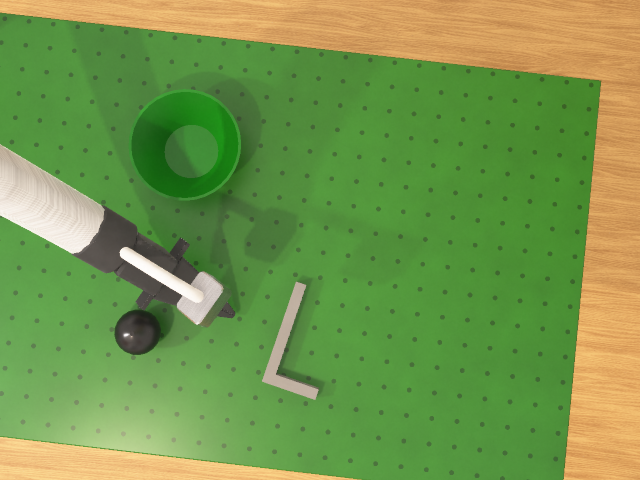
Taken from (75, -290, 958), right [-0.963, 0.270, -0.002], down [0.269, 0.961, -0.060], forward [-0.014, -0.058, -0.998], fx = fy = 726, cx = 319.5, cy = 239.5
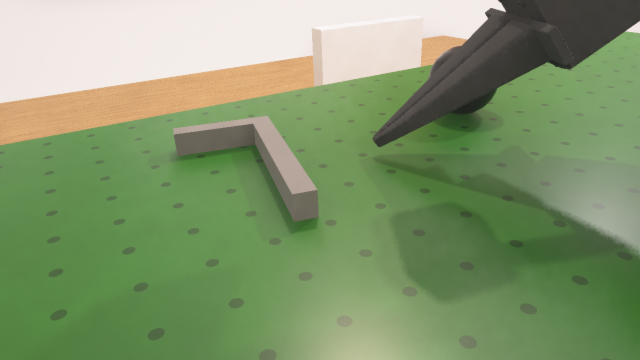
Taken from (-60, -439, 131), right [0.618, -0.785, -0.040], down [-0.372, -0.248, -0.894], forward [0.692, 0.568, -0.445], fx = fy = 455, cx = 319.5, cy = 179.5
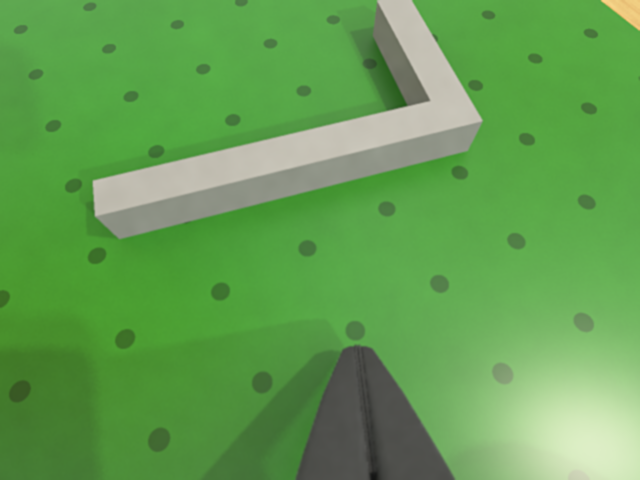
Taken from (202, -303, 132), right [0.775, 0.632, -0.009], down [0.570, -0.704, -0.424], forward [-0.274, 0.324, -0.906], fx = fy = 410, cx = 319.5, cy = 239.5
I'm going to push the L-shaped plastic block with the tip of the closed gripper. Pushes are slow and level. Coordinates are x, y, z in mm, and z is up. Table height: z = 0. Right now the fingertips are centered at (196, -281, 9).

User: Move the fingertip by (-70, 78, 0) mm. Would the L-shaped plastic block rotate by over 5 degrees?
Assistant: No.
